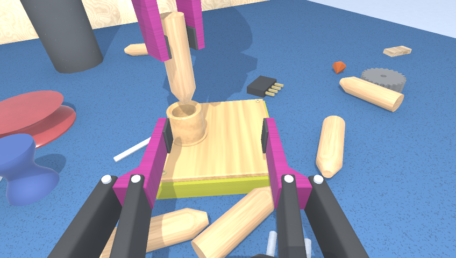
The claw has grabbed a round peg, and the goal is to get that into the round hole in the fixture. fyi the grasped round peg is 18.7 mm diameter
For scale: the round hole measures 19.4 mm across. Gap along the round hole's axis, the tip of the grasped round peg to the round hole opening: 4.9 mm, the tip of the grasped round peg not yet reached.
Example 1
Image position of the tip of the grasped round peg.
(185, 101)
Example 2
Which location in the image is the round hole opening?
(183, 108)
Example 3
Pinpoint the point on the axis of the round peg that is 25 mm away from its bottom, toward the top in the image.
(180, 71)
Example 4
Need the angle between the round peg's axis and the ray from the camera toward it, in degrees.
60
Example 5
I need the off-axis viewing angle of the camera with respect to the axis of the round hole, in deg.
58
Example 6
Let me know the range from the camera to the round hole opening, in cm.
20.0 cm
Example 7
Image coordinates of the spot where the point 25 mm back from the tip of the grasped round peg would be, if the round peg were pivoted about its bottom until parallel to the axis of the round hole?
(180, 71)
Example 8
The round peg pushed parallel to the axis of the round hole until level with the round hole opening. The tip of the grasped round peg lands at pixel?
(186, 106)
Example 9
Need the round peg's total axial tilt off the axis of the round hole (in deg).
0
